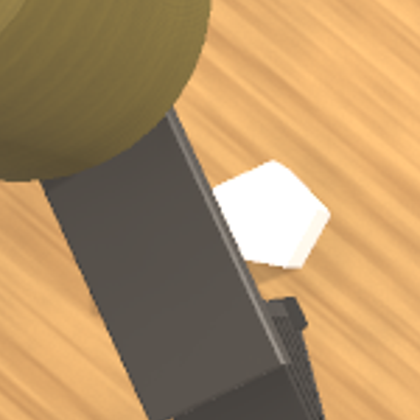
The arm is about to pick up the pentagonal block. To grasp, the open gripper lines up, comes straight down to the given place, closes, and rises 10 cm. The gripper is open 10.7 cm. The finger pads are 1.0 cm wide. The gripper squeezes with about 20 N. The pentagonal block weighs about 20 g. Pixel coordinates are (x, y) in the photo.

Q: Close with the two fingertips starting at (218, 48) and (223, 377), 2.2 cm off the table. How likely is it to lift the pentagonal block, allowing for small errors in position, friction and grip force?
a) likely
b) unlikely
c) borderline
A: a
